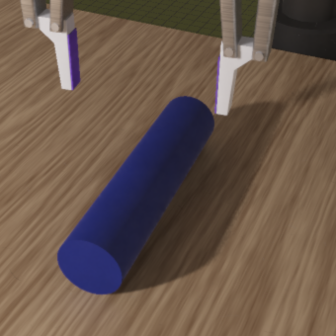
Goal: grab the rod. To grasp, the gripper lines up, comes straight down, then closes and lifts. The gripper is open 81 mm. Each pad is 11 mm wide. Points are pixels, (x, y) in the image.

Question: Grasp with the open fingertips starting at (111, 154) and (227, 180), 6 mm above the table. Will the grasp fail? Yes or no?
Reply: No
